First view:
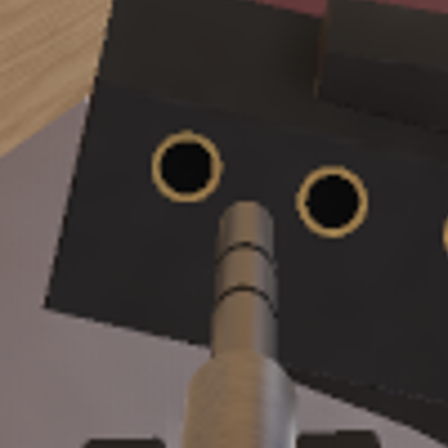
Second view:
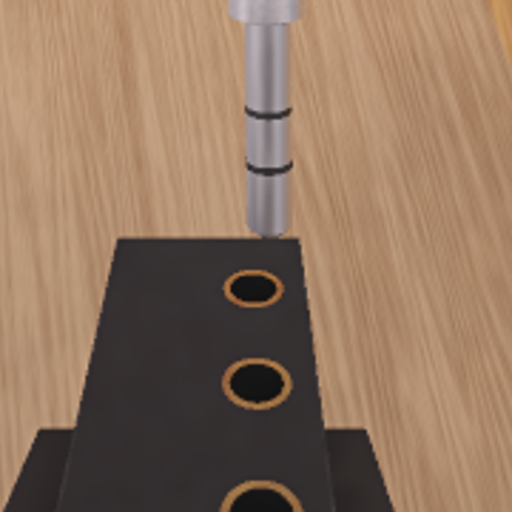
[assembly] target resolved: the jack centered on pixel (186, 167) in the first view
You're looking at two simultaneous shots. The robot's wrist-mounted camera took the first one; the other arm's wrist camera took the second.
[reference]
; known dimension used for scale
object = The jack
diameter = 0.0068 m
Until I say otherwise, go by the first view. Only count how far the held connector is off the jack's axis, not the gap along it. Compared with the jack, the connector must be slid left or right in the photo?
Left
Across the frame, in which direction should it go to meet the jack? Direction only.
left
